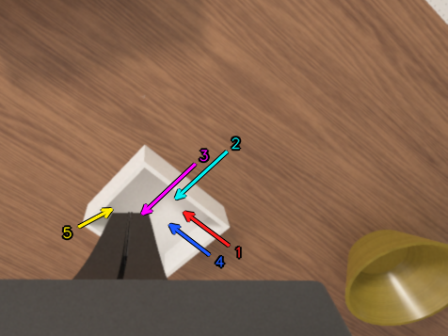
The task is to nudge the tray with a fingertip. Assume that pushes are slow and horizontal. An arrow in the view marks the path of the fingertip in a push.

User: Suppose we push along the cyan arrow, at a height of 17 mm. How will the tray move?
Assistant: It slides along with almost no turn.
